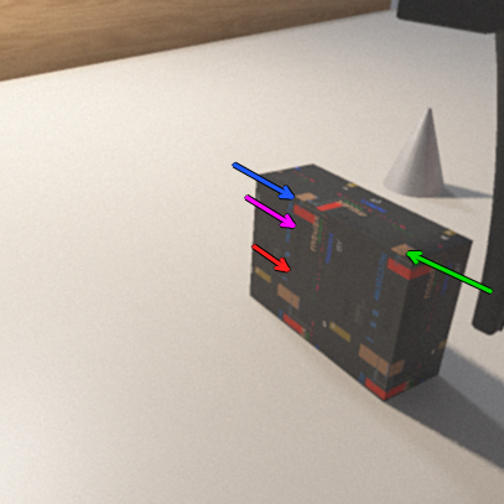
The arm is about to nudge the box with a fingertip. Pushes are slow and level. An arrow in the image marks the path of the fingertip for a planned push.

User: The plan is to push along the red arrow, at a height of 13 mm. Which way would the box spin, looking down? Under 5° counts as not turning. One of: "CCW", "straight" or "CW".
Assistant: straight
